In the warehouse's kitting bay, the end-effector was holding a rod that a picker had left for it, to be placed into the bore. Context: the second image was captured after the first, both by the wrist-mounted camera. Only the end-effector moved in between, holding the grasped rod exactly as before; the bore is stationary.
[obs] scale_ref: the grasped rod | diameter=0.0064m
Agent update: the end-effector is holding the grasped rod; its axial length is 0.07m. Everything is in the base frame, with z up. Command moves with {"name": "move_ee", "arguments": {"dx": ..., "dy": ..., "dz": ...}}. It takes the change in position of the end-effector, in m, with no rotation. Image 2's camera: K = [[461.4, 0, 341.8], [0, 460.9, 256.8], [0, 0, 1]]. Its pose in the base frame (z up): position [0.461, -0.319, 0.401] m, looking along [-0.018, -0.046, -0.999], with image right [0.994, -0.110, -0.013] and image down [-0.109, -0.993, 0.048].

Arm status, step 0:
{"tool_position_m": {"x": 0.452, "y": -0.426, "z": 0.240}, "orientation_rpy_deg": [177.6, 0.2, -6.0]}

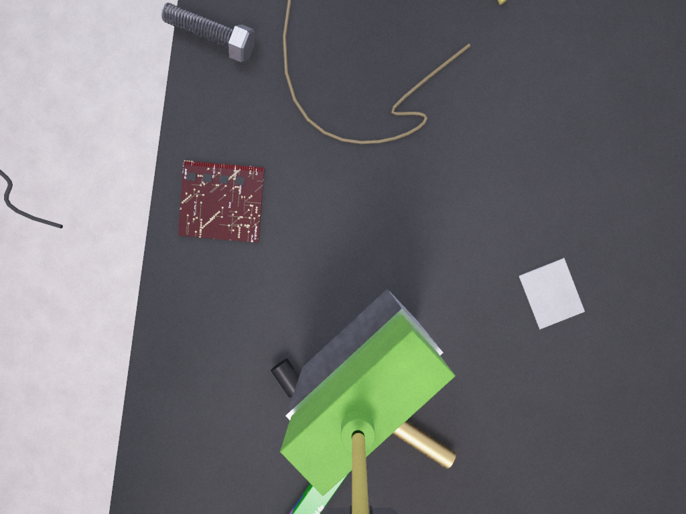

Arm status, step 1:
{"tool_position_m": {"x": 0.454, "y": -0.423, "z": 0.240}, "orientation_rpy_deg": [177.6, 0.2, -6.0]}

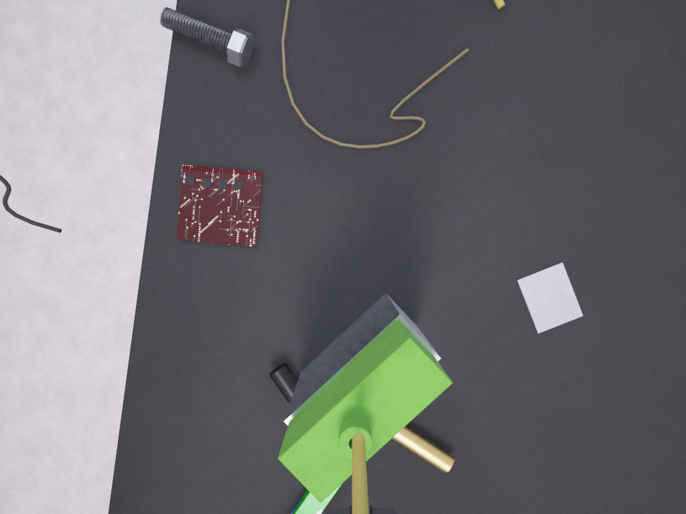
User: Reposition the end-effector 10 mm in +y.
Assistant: {"name": "move_ee", "arguments": {"dx": 0.000, "dy": 0.010, "dz": 0.000}}
